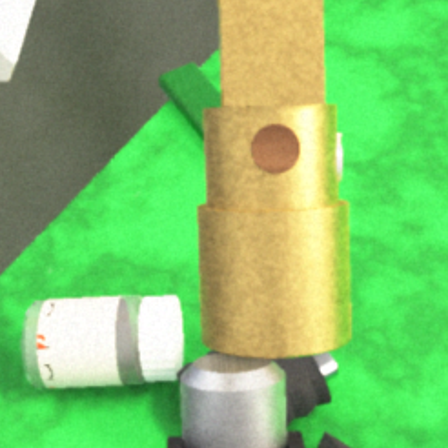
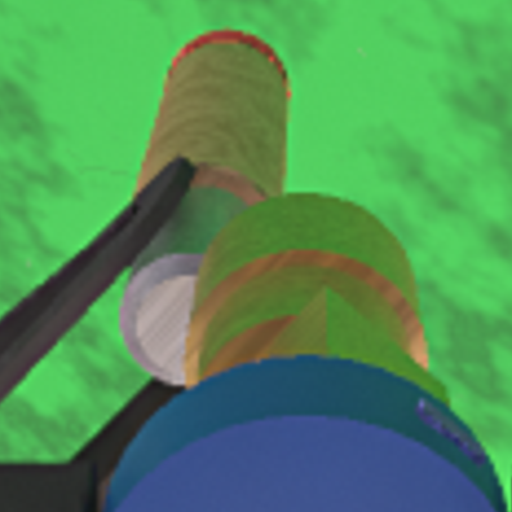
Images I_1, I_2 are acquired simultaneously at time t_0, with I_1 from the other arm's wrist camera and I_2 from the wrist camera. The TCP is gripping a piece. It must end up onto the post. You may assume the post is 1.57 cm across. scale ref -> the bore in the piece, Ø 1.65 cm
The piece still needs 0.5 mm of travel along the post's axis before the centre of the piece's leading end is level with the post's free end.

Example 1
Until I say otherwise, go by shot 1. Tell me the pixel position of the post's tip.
[232, 362]

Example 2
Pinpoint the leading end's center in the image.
[276, 338]

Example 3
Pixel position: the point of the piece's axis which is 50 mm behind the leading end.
[267, 27]

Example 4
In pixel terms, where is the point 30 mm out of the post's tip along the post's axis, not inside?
[225, 161]

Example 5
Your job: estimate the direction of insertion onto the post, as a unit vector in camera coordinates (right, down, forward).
[0.03, 1.00, 0.07]

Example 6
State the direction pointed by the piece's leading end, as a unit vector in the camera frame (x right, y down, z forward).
[0.03, 1.00, 0.07]

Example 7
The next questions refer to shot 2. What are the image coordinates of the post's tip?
[188, 326]

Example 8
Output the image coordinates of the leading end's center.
[305, 299]

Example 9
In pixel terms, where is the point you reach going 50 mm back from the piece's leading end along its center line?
[305, 473]

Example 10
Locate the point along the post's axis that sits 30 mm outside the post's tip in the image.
[172, 424]

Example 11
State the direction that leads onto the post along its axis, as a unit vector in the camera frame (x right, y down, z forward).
[0.00, -0.41, 0.91]

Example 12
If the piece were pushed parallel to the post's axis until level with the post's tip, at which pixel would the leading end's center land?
[305, 298]

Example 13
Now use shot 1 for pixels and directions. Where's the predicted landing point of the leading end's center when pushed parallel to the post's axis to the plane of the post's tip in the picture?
[276, 341]

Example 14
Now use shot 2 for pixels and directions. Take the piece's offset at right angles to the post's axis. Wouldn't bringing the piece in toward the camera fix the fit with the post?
No

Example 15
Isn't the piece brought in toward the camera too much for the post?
Yes

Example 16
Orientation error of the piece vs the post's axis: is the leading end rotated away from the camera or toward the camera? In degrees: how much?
0°

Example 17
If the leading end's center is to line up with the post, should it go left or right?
Left

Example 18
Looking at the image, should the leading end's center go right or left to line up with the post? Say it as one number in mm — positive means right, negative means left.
-12.5

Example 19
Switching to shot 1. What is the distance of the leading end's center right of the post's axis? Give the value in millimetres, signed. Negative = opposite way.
7.0

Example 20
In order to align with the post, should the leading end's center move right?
No
